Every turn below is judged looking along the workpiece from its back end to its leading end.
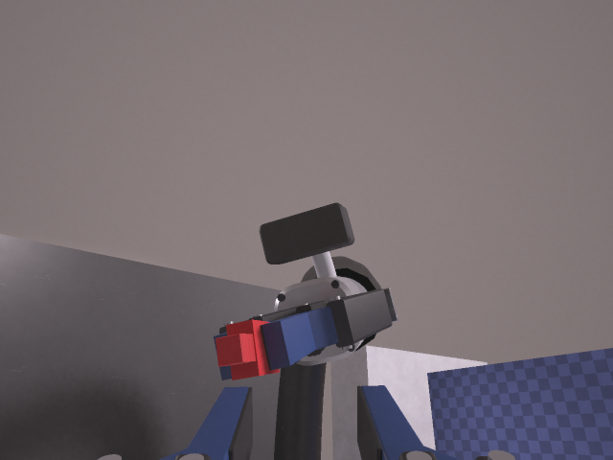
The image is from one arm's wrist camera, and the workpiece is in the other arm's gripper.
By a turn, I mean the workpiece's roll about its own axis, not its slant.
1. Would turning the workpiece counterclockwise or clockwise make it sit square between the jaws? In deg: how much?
2° clockwise
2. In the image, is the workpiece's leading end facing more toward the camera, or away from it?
toward
